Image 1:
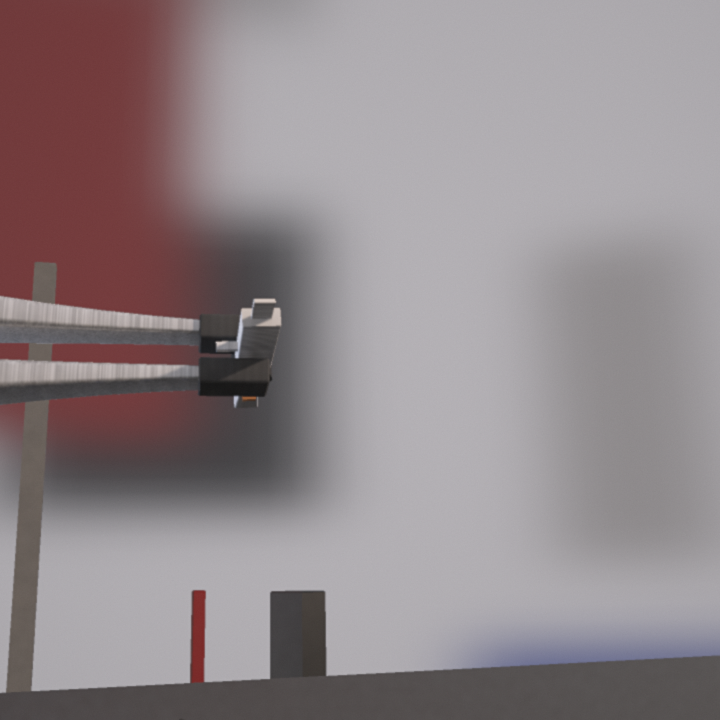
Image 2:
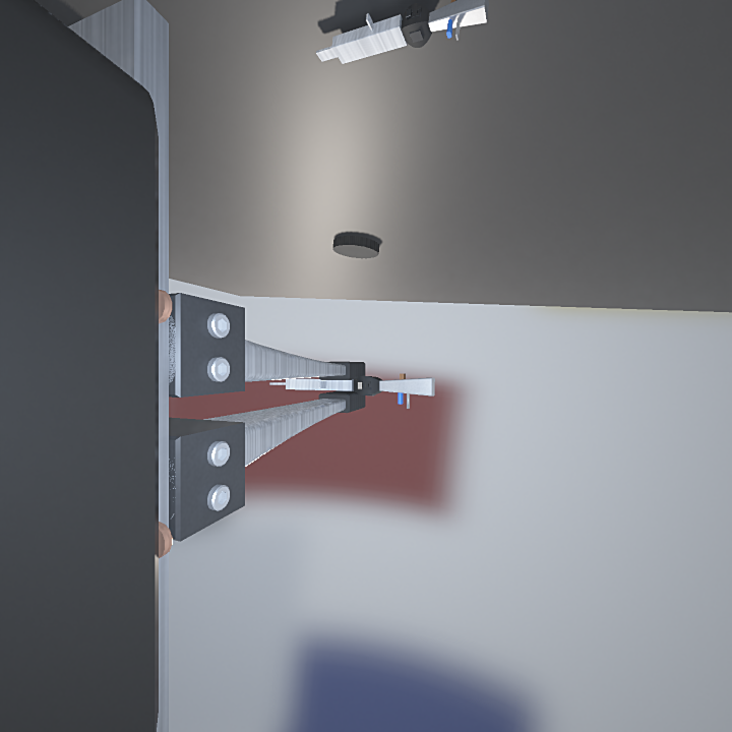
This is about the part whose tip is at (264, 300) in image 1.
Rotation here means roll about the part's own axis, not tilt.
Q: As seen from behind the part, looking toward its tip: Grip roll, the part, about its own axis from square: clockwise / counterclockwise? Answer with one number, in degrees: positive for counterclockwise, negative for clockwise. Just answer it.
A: -3
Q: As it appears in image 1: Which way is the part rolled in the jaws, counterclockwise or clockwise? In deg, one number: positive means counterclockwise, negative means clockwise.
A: 3
